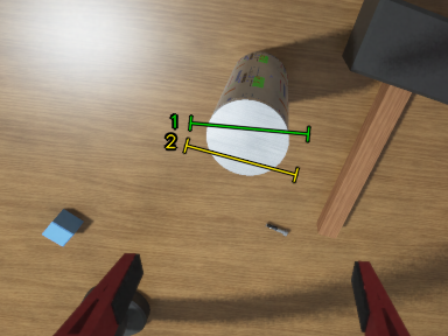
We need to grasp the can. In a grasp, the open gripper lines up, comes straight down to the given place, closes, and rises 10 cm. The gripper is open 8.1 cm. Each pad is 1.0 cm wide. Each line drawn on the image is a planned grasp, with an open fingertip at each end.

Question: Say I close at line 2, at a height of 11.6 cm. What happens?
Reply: It slips out as the fingers close.
